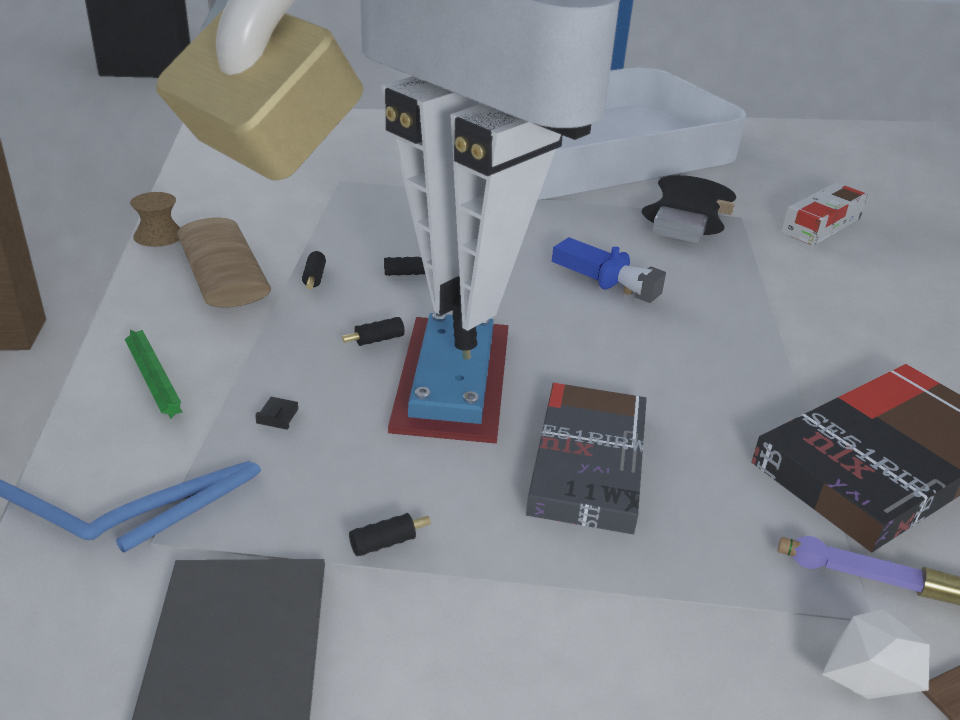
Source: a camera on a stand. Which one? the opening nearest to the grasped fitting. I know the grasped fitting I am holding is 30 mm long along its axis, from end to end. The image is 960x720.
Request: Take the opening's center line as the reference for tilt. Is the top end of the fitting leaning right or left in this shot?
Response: Left.

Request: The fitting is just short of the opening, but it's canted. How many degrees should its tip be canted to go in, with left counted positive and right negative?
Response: +6°

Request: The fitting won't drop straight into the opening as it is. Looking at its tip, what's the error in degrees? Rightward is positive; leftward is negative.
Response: +6°

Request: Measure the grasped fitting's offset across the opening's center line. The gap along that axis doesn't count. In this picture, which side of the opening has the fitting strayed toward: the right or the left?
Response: It has strayed toward the right.

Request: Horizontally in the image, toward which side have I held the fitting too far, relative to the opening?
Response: The right.

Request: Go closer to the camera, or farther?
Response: Closer.

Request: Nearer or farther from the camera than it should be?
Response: farther
